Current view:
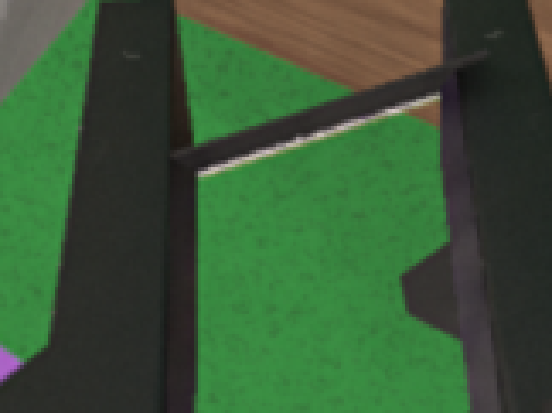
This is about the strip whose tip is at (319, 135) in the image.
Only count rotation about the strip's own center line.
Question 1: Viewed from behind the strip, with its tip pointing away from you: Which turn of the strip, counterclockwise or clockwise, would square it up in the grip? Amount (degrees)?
clockwise, 15°
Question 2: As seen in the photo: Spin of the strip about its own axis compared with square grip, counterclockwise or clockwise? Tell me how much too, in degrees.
counterclockwise, 15°
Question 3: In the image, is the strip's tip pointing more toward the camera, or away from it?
away
